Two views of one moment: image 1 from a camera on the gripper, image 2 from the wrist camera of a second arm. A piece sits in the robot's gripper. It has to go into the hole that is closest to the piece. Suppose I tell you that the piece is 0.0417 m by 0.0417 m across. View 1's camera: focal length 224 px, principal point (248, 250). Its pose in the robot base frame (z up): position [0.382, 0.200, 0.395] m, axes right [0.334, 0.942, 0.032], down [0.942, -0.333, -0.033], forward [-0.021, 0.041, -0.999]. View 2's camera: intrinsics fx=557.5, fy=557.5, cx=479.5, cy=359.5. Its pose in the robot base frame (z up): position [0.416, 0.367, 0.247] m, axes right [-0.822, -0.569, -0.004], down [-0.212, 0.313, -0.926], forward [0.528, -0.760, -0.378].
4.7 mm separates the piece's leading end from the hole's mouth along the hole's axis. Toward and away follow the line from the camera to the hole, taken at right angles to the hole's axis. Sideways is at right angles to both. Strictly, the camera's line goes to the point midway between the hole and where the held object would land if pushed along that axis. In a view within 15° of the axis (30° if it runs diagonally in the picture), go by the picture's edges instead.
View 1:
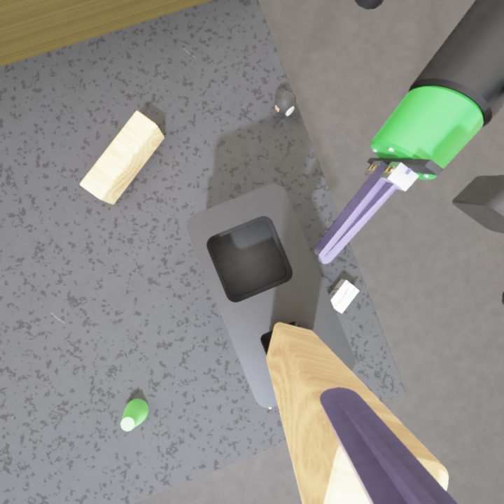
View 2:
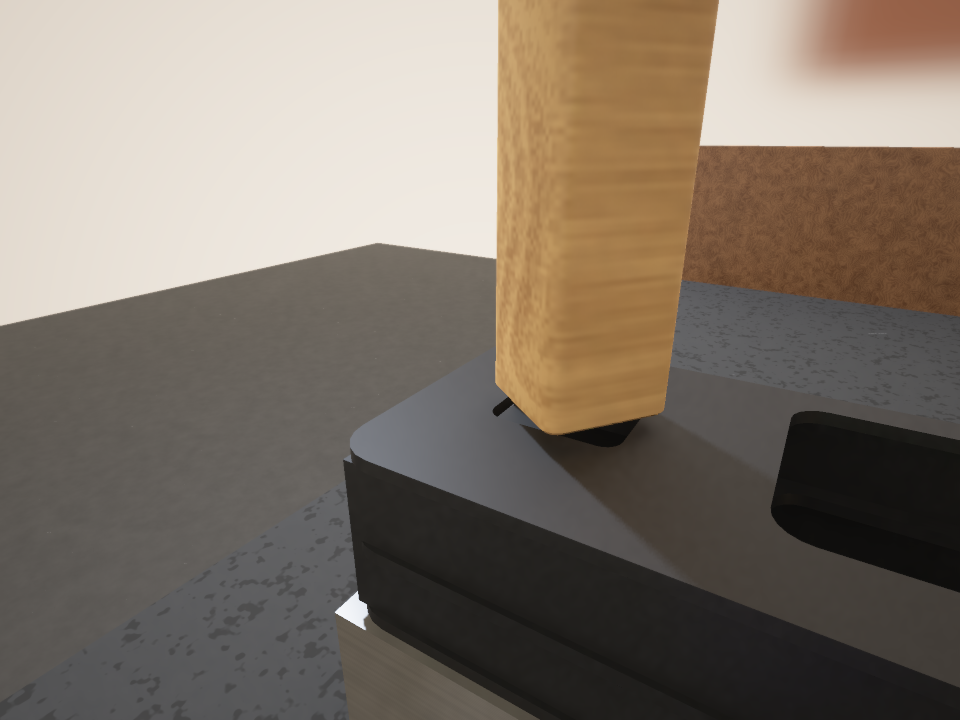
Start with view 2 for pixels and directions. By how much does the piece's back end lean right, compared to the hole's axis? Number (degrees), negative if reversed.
0
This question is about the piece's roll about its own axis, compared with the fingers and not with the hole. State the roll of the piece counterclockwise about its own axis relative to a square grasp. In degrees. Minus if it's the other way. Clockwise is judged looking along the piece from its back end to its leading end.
-25
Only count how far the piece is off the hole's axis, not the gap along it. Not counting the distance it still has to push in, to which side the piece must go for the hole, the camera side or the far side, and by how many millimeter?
To the far side, 4.6 mm.
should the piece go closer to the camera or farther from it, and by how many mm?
farther from the camera, 4.6 mm
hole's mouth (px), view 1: (285, 347)
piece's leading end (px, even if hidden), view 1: (290, 346)
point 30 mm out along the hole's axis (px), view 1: (292, 360)
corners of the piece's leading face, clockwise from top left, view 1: (276, 322), (313, 331), (304, 370), (266, 360)
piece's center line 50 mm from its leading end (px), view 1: (304, 371)
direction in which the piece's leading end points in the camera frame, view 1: [-0.03, 0.03, 1.00]
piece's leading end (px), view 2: (575, 397)
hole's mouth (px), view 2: (575, 404)
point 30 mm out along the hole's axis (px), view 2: (580, 317)
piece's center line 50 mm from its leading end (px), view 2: (585, 240)
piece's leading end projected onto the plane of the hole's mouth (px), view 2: (574, 410)
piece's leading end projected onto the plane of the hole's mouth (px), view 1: (289, 344)
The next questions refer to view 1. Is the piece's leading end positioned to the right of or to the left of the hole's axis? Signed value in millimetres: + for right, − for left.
4.5
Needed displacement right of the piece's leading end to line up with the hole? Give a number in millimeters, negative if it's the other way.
-4.5
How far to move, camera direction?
1.2 mm away from the camera.
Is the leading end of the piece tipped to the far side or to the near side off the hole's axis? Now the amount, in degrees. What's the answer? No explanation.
0°
